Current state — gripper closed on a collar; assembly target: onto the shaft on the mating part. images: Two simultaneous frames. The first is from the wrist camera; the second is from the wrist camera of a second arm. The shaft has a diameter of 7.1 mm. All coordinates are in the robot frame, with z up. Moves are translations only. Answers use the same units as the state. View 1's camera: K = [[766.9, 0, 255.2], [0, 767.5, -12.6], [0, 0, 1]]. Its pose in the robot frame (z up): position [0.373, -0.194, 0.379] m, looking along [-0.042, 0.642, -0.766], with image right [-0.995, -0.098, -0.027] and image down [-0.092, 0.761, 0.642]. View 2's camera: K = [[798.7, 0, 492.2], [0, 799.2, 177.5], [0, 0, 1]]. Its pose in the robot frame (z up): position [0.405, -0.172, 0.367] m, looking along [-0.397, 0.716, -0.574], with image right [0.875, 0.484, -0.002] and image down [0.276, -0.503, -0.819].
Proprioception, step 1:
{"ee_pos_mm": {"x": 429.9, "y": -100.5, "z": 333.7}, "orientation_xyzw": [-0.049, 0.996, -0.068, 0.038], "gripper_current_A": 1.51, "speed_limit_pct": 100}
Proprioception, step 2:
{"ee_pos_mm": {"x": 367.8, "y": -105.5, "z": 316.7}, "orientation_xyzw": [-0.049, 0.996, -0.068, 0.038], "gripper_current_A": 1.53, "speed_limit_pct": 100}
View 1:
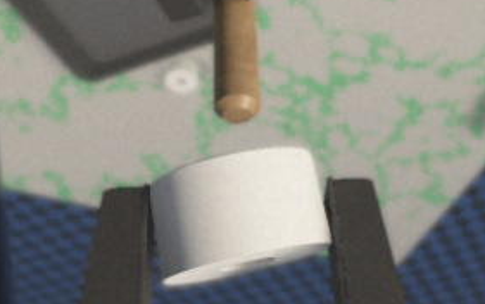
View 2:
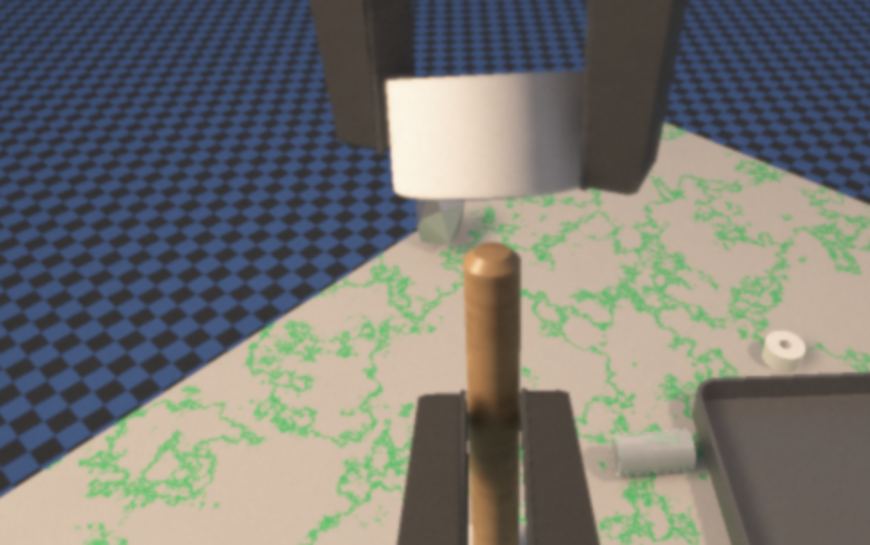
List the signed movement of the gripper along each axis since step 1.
{"x": -62.1, "y": -5.0, "z": -17.0}
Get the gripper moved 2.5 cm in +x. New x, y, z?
{"x": 392.8, "y": -105.5, "z": 316.7}
